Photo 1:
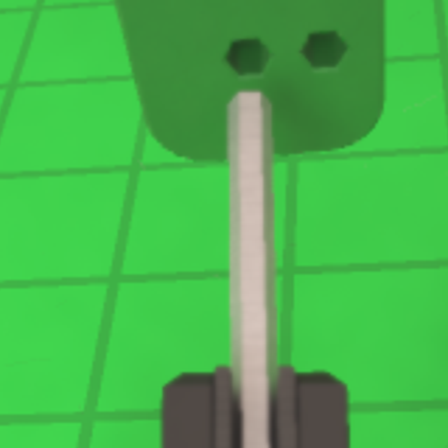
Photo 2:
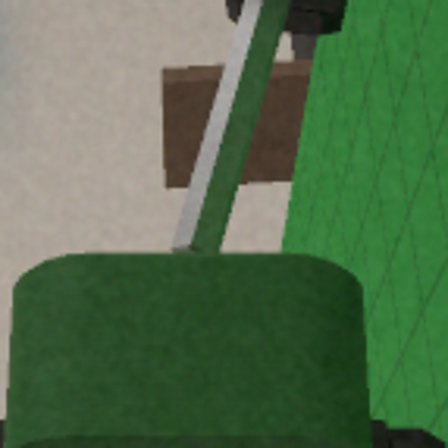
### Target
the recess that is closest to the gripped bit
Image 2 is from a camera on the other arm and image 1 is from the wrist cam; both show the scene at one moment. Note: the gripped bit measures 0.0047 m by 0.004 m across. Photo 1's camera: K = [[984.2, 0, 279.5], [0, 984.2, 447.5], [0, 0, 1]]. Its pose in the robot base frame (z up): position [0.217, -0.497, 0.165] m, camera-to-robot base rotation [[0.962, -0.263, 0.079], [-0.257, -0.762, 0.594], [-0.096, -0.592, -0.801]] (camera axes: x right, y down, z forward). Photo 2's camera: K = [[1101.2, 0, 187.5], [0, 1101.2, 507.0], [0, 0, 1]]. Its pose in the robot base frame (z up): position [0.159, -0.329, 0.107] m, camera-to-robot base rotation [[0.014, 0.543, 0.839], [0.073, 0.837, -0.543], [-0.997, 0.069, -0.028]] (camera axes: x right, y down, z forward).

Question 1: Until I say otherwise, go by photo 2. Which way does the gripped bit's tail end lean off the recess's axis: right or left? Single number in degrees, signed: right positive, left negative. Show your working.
Tip at [192, 261]
20 mm back along its center line: [243, 86]
If it were straight, that would be at [192, 83]
The difference has a component of 51.2 px right
At about 10.17 px/mm, that's 51.2 / 10.17 = 5.0 mm
Its tail end leans asin(5.0 / 20) = 14° that way, so its tip points left
=> 14

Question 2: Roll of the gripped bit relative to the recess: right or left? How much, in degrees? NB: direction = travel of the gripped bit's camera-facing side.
Left, 6°

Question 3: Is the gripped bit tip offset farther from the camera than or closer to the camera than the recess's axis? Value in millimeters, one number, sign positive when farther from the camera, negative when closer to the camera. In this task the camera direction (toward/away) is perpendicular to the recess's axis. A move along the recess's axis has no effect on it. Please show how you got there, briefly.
Photo 2: tip at [192, 261], recess at [190, 328]
Photo 1: tip at [249, 101], recess at [248, 59]
Let g be the gap along the axis, d the offset away from photo 2's camera, and s the offset to the right in photo 2
s ≈ 0.1 mm
In photo 2 it looks 6.2 mm out along the axis: 0.88 g - 0.47 d = 6.2
In photo 1 it looks 0.1 mm across the axis (right is positive): 0.99 d + 0.11 s = 0.1
Solving: g = 7.1 mm, d = 0.1 mm
=> 0.1

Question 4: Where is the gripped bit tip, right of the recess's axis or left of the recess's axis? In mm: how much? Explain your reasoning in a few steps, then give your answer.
Tip at [192, 261], recess at [190, 328]
Gap along the axis ≈ 7.1 mm
Pushed straight in, it lands at [192, 329]
Its miss has a component of 1.5 px right
Scale that way ≈ 11.04 px/mm
Offset = 1.5 / 11.04 = 0.1 mm
=> Right, 0.1 mm
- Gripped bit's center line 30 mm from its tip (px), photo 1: [254, 358]
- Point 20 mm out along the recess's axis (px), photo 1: [249, 184]
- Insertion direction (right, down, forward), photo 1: [-0.02, -0.84, 0.53]
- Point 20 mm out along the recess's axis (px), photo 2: [190, 143]
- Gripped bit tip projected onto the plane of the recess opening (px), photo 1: [249, 60]
